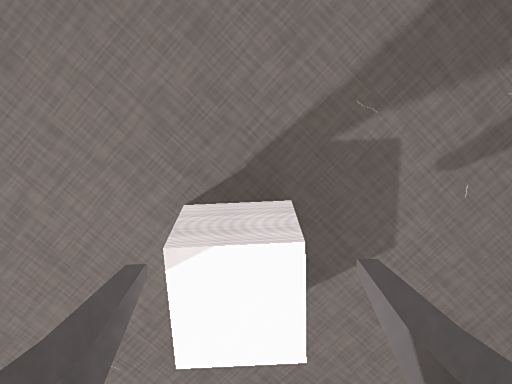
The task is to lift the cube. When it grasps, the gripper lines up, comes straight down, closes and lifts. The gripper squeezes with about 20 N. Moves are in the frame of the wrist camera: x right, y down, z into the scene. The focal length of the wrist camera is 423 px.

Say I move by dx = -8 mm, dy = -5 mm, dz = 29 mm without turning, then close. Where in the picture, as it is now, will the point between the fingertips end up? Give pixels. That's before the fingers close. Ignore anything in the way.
[235, 242]

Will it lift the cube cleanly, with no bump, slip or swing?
Yes.

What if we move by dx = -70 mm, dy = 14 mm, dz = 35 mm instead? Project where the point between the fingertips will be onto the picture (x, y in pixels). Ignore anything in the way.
[95, 283]

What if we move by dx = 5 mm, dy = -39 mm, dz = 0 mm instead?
[265, 159]
